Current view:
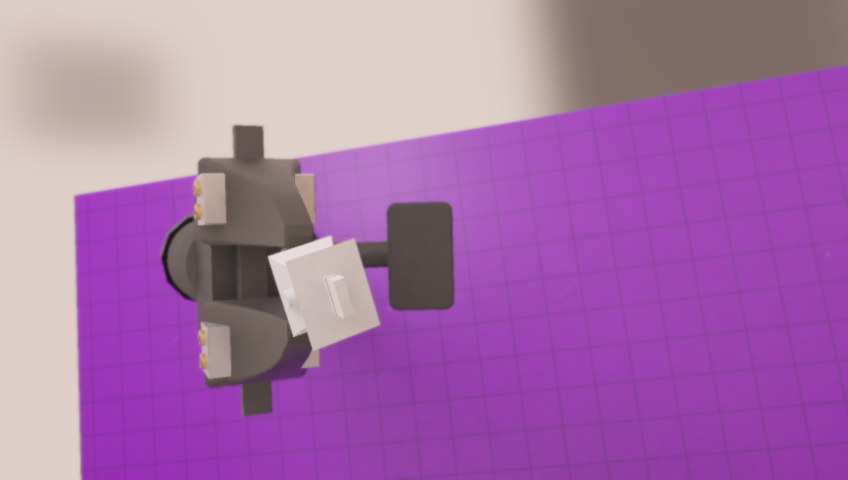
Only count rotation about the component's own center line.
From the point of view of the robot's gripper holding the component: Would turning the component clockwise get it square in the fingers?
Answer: no
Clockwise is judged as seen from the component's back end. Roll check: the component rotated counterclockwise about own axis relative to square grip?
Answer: no
